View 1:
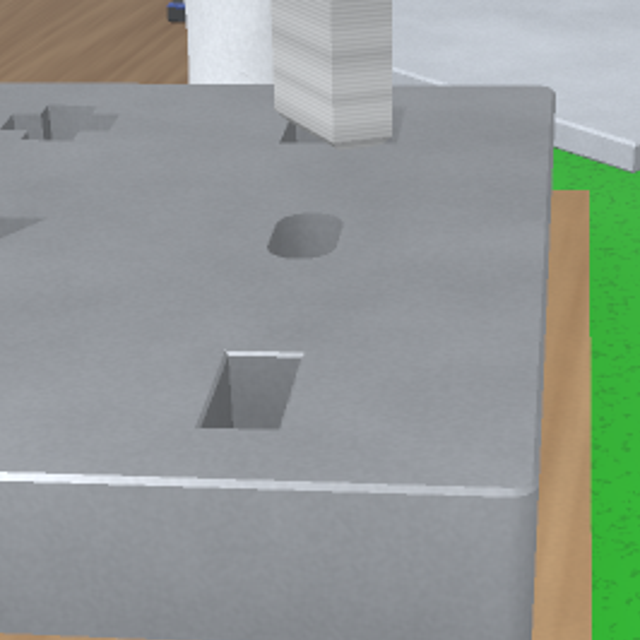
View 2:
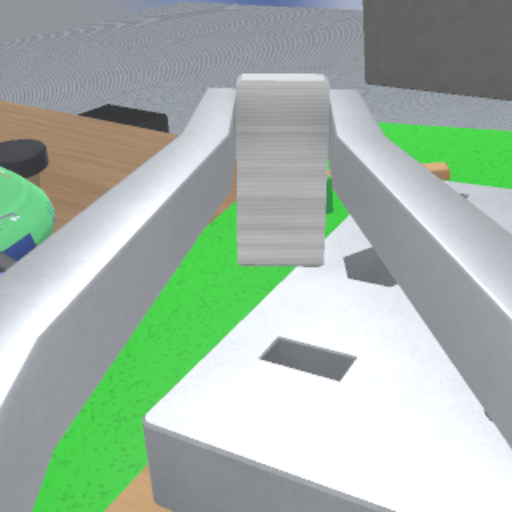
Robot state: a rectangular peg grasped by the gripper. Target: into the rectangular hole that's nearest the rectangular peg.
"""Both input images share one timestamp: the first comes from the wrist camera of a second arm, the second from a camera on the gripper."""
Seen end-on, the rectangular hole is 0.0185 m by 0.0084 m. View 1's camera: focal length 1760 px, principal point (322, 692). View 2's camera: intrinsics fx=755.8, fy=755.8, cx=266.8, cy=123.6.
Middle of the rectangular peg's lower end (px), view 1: (331, 132)
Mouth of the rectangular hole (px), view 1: (252, 388)
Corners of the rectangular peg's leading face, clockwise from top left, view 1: (286, 120), (325, 115), (379, 145), (339, 150)
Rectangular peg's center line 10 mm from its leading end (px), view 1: (329, 27)
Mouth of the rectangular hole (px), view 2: (307, 357)
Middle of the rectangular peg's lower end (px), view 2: (280, 260)
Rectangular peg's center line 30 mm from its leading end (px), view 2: (282, 113)
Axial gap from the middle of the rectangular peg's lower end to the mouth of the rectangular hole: 28 mm
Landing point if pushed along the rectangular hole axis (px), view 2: (289, 384)
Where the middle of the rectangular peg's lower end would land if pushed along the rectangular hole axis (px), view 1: (338, 388)
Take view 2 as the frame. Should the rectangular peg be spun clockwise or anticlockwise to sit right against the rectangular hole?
clockwise
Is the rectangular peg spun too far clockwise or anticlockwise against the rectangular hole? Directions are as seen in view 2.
anticlockwise
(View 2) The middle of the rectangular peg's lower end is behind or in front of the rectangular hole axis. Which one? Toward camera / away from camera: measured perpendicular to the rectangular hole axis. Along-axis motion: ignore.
In front
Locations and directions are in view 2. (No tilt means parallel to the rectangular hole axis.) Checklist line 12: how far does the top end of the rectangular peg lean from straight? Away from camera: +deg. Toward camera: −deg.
-2°
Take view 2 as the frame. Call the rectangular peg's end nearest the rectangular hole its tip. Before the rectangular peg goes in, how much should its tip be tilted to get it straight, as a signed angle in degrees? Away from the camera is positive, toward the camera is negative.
-2°
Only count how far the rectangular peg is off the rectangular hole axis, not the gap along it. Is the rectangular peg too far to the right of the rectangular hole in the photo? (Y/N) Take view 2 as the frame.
N
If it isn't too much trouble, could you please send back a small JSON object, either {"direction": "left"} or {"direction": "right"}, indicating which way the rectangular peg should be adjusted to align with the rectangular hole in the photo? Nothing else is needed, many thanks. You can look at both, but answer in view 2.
{"direction": "right"}
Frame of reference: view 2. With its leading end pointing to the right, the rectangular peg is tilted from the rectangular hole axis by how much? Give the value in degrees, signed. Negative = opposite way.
-4
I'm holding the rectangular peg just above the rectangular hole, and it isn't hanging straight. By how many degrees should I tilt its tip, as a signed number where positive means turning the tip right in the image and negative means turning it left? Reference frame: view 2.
4°
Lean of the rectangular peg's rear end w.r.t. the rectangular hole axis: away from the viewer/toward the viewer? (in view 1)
Away
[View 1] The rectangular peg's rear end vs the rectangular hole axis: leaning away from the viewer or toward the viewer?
Away
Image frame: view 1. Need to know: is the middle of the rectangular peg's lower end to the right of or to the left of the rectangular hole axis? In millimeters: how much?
Right, 9 mm
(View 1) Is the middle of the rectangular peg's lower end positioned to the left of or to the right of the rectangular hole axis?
Right
